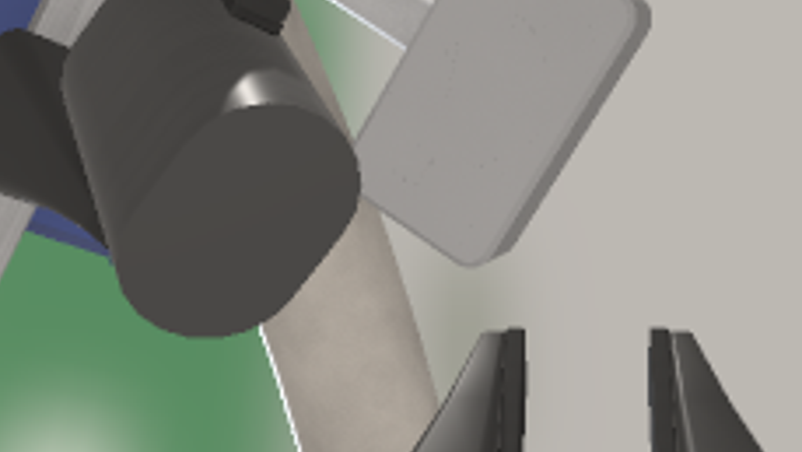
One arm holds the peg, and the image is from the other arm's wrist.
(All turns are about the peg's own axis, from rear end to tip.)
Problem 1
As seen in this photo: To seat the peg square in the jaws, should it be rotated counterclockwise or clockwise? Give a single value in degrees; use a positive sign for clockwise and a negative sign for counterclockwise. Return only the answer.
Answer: -9
